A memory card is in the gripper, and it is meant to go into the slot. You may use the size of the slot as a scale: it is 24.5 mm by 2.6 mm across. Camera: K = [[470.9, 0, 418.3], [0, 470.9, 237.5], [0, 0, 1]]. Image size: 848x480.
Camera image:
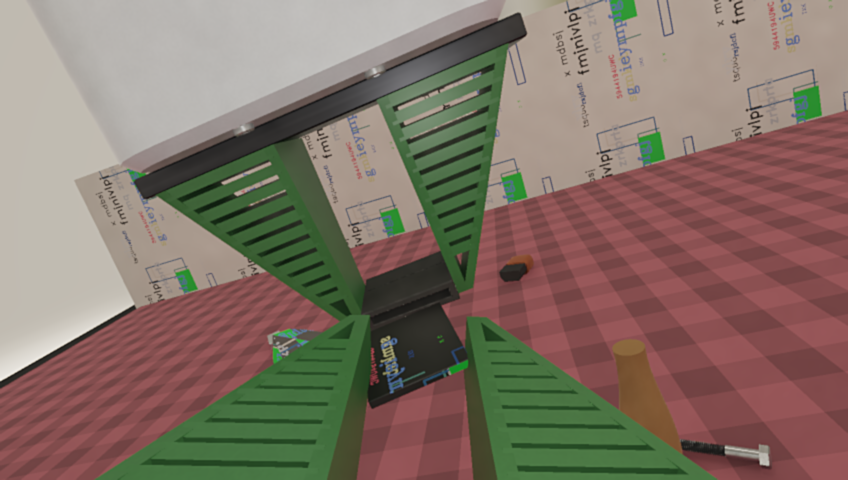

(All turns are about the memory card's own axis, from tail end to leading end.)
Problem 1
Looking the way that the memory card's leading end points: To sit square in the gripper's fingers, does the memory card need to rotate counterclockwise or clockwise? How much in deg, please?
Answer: clockwise, 21°

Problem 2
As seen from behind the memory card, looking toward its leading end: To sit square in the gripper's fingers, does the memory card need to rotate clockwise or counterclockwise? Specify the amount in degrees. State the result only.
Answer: clockwise, 21°

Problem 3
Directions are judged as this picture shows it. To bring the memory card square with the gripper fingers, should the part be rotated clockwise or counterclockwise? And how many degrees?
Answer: clockwise, 21°
